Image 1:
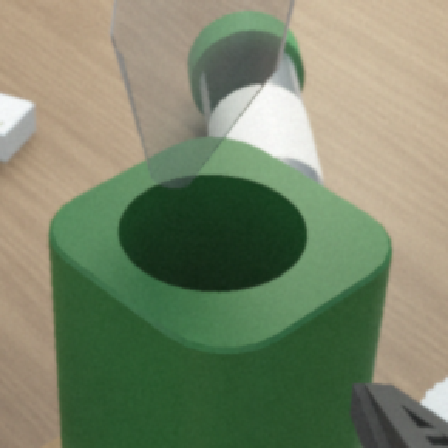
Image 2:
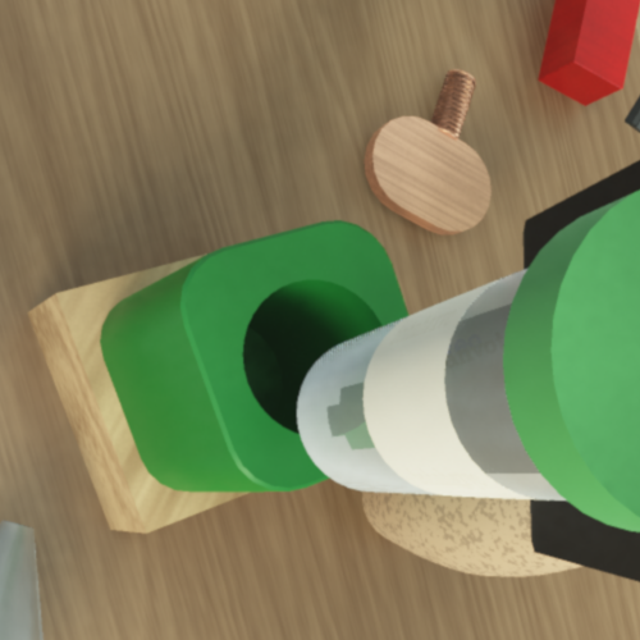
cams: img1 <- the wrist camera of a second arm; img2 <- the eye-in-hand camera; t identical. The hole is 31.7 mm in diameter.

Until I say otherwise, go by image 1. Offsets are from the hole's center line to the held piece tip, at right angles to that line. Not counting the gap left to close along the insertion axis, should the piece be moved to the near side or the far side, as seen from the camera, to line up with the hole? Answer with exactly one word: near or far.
near
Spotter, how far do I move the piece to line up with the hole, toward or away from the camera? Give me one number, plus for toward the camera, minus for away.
+10 mm
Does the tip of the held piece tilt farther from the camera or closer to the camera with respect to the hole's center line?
closer
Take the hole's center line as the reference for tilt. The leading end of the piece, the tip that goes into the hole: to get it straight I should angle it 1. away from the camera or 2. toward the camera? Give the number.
1
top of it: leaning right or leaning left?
right
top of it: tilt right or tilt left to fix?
left
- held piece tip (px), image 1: (170, 177)
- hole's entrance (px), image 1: (212, 230)
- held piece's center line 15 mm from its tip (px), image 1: (185, 99)
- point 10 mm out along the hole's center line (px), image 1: (214, 181)
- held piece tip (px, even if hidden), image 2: (338, 420)
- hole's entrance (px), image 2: (319, 358)
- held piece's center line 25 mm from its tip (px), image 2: (374, 414)
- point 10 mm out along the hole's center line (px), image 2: (340, 353)
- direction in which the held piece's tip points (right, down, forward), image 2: [-0.42, 0.03, 0.91]
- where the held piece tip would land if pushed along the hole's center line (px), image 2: (331, 421)
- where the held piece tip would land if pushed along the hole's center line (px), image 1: (170, 192)
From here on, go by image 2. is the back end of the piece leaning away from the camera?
no
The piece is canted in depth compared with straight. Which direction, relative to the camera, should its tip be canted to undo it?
Toward the camera
